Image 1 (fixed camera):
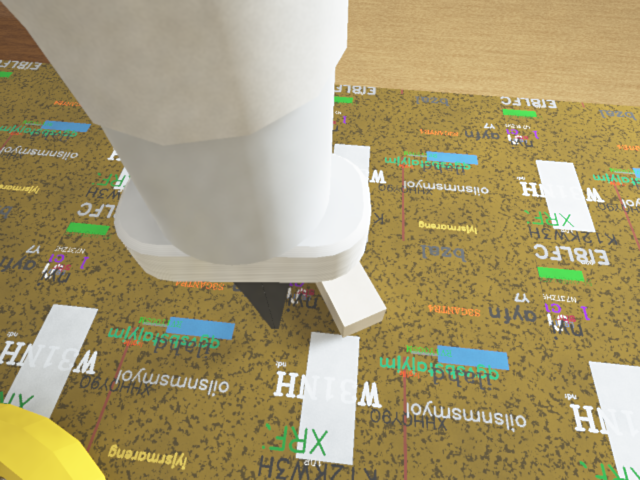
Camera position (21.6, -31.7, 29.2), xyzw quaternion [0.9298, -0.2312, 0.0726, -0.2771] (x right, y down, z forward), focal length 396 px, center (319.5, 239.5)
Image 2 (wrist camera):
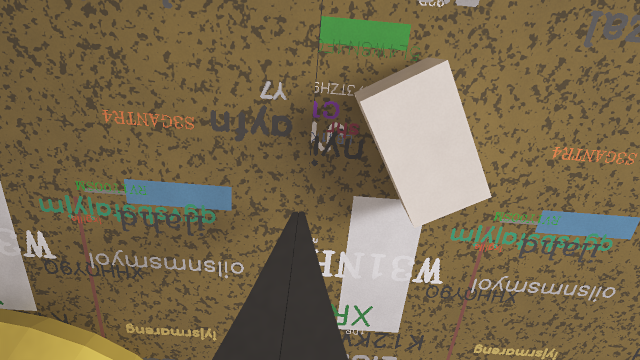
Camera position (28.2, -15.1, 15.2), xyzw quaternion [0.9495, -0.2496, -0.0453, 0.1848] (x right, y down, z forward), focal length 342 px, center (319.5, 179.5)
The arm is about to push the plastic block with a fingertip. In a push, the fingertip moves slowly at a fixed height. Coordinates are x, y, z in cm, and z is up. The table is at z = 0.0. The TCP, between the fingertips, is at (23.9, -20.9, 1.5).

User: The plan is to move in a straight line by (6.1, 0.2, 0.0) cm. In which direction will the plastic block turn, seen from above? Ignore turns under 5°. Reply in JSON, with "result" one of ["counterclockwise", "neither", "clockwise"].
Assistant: {"result": "neither"}
